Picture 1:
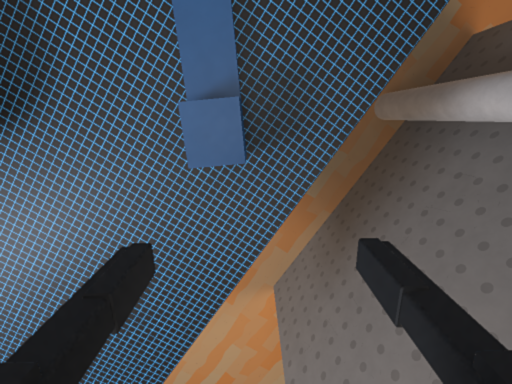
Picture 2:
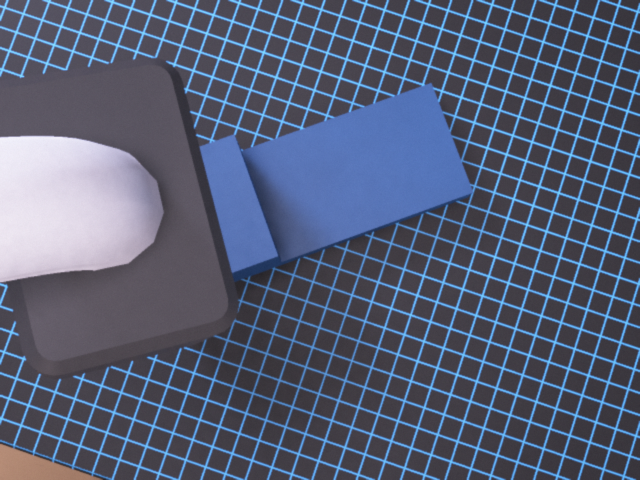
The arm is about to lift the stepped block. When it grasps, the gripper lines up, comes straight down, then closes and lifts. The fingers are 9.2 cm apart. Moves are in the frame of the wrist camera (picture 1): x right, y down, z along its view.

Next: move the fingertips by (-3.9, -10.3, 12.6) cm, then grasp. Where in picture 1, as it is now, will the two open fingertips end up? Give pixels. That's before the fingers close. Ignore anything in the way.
(165, 114) and (263, 112)

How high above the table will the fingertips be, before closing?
4.0 cm

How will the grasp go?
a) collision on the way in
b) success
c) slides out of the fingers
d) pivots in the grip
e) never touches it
b

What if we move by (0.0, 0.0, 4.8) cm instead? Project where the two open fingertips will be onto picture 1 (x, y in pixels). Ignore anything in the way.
(183, 239) and (327, 236)

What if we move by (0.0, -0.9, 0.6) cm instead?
(159, 236) and (351, 231)

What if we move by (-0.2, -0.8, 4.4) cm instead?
(178, 226) and (326, 223)
